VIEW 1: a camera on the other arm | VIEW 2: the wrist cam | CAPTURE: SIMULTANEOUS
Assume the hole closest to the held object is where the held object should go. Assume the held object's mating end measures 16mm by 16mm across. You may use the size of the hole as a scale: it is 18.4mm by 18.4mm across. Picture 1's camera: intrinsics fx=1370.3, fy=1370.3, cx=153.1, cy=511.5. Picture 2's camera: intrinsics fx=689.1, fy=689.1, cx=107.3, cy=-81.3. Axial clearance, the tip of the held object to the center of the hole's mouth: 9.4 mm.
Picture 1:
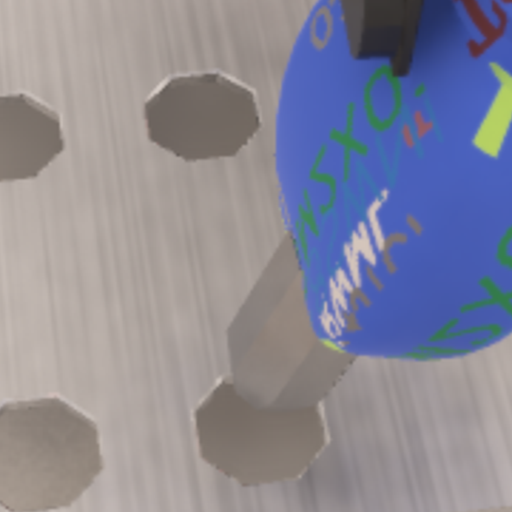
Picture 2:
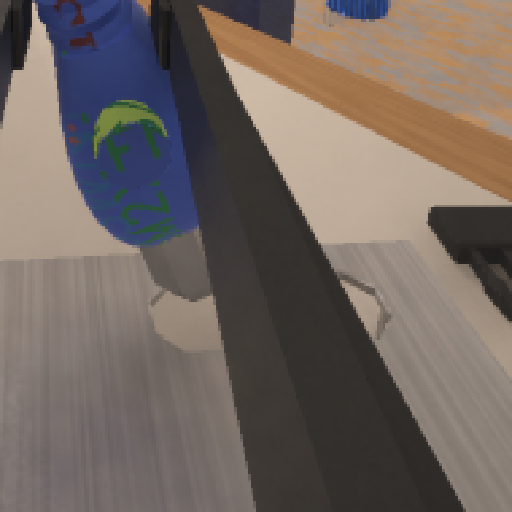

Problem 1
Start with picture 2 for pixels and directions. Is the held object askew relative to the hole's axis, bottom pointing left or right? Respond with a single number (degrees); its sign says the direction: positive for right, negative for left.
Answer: 19.8

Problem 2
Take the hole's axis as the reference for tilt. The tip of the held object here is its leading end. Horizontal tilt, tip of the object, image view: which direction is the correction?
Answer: Left

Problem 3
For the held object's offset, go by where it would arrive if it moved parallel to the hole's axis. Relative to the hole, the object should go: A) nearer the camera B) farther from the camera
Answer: B

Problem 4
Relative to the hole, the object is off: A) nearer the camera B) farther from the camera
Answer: A

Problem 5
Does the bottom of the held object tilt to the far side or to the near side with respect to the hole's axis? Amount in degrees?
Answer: far side, 8.5°

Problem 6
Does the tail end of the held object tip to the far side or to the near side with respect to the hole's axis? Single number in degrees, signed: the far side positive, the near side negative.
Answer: -8.5
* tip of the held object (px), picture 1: [264, 383]
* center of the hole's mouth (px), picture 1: [260, 425]
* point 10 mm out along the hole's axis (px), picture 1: [263, 388]
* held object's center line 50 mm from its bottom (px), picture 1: [443, 123]
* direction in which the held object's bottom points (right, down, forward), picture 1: [-0.34, 0.51, 0.79]
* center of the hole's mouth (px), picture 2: [194, 312]
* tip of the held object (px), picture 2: [197, 279]
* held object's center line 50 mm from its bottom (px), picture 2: [117, 86]
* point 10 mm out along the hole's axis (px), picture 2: [197, 273]
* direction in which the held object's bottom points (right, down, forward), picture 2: [0.34, 0.89, 0.32]
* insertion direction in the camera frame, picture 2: [-0.02, 0.97, 0.26]
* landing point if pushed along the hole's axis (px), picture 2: [194, 316]
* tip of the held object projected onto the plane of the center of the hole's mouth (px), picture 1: [261, 418]
